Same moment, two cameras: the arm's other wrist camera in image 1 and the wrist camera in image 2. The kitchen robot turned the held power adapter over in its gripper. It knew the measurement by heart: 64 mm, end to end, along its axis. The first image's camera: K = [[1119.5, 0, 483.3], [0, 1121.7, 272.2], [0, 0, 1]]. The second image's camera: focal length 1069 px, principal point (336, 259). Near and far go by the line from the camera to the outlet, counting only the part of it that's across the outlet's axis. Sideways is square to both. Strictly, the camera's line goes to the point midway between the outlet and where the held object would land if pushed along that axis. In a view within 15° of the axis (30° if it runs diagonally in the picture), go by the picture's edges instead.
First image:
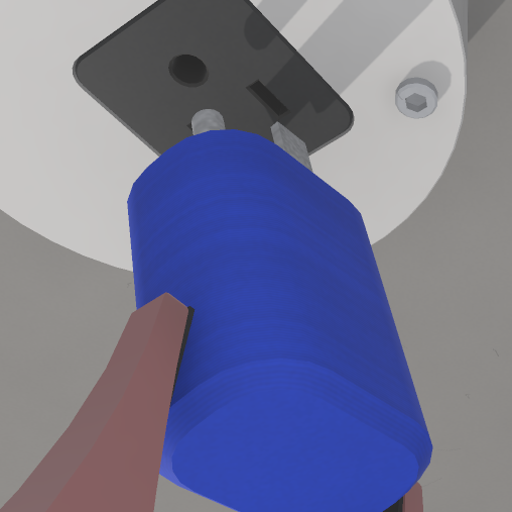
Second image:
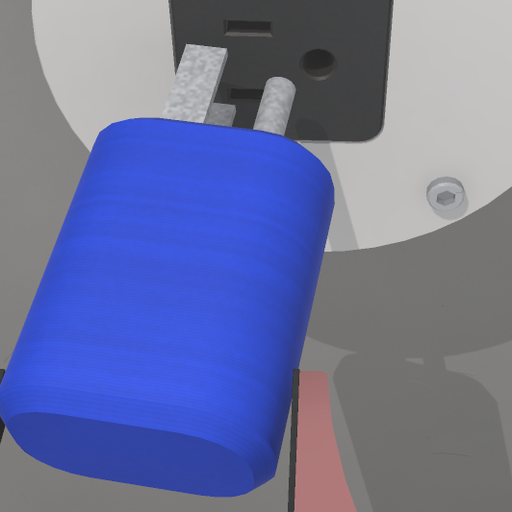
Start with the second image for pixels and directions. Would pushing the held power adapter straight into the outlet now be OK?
No. Swing the held power adapter's back end 8.4° to the right and 13.4° nearer to the camera, pivoting on its tip. Shift the held power adapter 5.6 mm to the right. Then slide it straight in.
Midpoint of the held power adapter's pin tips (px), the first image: (235, 140)
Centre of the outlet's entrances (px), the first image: (215, 96)
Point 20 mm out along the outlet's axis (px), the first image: (192, 178)
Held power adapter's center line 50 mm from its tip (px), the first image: (283, 380)
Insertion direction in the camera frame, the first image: [0.00, -0.70, 0.72]
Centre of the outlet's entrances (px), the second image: (281, 63)
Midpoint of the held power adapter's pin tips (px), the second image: (244, 80)
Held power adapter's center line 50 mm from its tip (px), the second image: (160, 359)
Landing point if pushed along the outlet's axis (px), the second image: (246, 62)
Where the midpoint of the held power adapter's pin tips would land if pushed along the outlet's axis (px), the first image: (240, 121)

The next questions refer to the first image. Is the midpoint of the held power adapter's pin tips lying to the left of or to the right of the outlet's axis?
Right

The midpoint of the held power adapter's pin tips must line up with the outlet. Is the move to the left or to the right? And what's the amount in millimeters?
Left, 4.6 mm
